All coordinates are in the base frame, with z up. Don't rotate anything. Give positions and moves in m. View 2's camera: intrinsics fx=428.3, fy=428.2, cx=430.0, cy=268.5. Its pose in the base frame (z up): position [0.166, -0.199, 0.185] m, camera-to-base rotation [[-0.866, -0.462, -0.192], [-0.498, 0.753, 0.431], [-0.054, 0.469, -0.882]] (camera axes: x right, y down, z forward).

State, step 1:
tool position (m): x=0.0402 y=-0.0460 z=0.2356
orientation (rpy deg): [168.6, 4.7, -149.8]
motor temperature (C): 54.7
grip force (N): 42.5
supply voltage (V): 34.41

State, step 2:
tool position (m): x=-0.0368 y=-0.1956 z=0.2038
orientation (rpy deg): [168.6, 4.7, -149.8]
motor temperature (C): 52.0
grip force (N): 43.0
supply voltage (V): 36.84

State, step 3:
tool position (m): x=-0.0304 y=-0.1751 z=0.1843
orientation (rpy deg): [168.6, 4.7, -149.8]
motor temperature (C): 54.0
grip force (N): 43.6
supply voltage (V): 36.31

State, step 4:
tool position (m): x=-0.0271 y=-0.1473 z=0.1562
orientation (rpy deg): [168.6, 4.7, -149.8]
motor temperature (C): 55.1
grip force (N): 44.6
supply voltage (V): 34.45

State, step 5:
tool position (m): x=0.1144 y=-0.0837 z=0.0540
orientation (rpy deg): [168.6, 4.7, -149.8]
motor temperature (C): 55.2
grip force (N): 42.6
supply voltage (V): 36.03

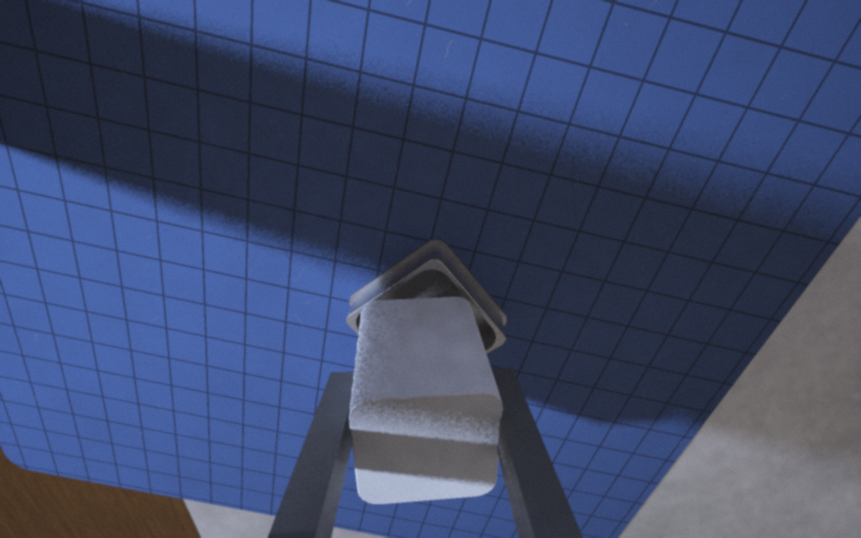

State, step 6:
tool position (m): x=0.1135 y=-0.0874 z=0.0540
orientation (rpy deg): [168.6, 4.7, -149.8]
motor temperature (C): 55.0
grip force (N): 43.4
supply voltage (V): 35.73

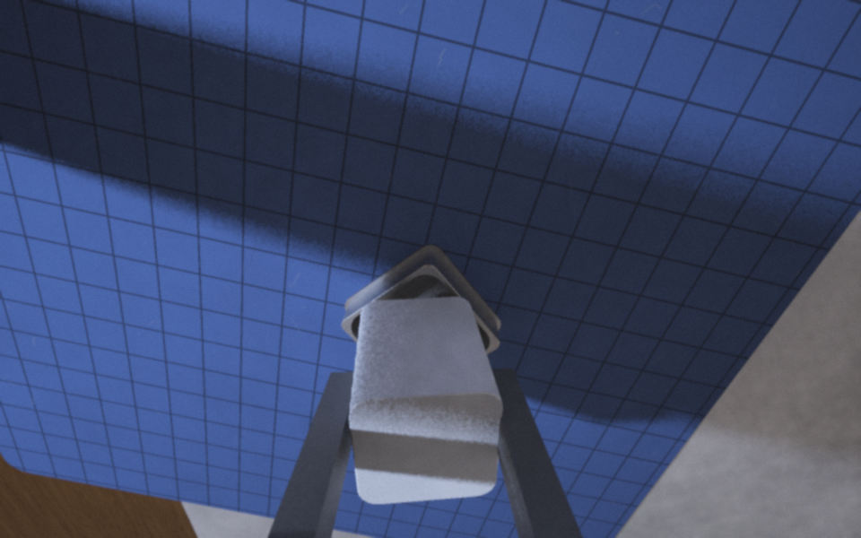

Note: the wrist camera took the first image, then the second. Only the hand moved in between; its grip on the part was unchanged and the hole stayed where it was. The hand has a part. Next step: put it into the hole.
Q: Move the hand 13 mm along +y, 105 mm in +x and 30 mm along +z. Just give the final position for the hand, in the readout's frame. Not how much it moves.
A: x=0.2185 y=-0.0744 z=0.0840
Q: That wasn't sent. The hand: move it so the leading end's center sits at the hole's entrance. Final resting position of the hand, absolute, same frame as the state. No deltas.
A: x=0.1124 y=-0.0870 z=0.0460
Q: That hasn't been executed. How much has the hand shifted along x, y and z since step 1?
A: x=0.0733 y=-0.0414 z=-0.1816
